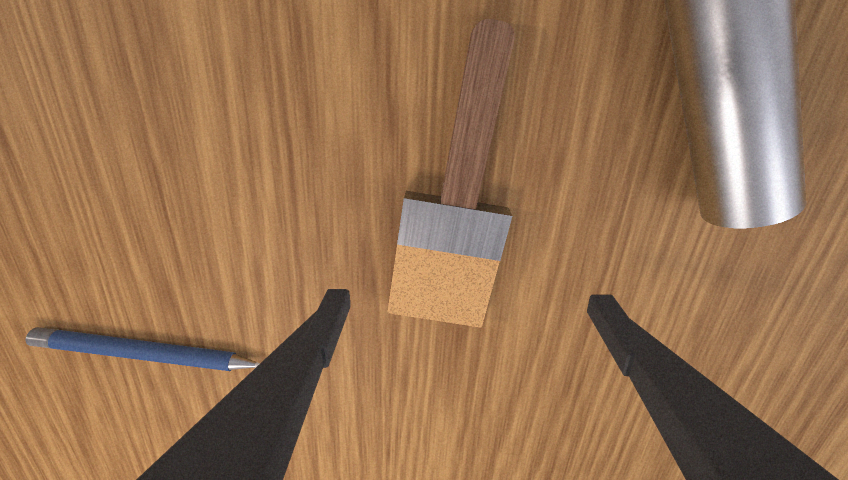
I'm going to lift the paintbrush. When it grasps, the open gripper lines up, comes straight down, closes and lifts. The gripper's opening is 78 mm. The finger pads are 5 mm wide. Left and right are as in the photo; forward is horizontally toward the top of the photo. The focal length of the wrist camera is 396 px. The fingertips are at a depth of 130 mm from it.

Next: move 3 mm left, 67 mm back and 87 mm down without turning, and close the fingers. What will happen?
It slips out as the fingers close.

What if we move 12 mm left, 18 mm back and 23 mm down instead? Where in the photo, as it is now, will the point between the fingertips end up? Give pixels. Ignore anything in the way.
(432, 305)

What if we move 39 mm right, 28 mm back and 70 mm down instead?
(533, 273)
